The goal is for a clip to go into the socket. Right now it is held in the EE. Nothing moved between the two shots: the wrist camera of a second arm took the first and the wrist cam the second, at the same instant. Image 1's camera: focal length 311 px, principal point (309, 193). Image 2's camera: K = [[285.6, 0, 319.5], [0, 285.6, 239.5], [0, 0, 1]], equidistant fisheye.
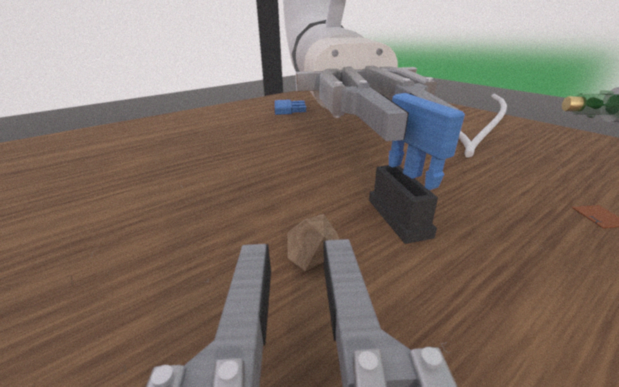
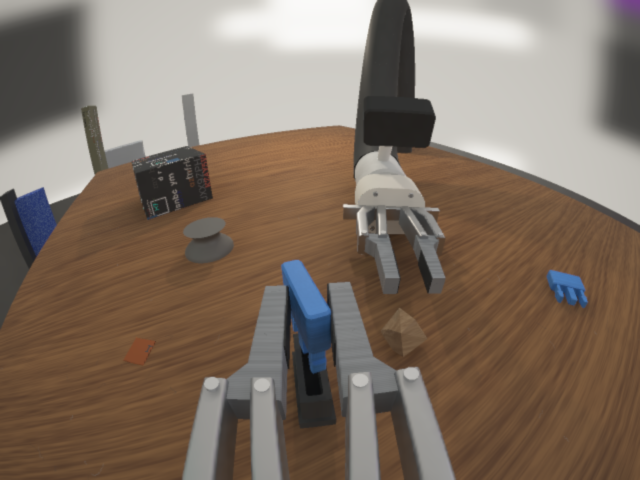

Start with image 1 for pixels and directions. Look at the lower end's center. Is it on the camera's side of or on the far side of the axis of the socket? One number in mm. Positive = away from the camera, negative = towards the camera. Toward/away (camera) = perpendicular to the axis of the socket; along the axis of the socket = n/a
-5
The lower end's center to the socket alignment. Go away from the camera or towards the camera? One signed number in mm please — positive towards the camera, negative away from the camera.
-5
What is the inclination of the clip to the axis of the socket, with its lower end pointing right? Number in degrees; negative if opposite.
-1.2
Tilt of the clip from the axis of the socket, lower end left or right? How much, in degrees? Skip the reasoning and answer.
1.2° left
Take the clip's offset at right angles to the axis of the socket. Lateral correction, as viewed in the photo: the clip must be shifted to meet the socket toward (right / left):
Left
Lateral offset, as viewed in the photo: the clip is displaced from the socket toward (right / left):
Right
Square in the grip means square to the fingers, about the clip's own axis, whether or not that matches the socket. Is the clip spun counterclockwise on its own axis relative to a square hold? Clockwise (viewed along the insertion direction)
yes
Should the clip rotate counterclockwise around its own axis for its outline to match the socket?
no
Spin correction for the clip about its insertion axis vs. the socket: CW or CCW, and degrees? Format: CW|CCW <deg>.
CW 12.8
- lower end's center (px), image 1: (412, 175)
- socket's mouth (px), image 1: (404, 180)
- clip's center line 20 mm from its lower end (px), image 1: (418, 140)
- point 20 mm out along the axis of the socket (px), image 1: (409, 147)
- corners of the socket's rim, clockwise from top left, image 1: (383, 167), (395, 166), (428, 194), (415, 196)
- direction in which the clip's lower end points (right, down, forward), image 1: [0.01, 0.85, 0.53]
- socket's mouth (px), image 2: (310, 364)
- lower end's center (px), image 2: (308, 347)
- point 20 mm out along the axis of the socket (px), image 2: (308, 338)
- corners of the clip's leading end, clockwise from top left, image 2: (292, 327), (304, 324), (326, 369), (312, 373)
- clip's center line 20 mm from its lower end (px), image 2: (305, 318)
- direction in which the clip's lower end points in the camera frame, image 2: [0.03, 0.88, 0.48]
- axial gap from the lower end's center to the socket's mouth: 6 mm
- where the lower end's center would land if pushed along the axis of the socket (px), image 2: (308, 354)
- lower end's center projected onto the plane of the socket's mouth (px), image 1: (410, 185)
